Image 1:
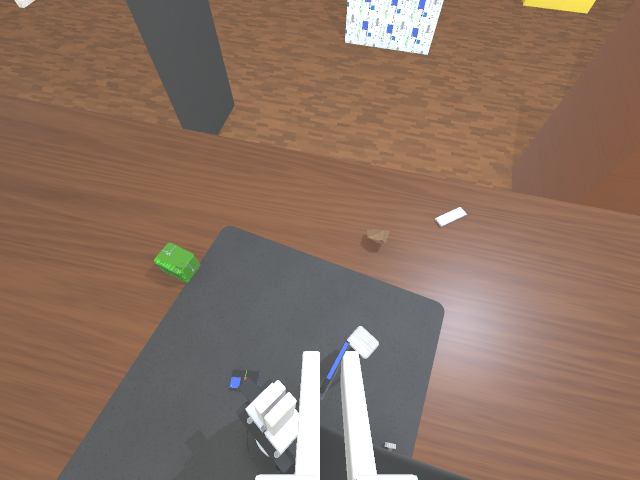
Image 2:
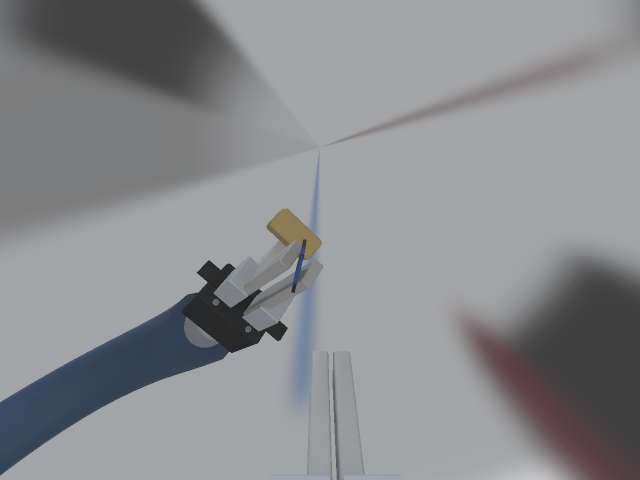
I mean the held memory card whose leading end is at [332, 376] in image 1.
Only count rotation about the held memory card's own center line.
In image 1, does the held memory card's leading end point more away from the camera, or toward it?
Away
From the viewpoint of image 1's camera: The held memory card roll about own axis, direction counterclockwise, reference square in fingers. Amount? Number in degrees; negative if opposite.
-30
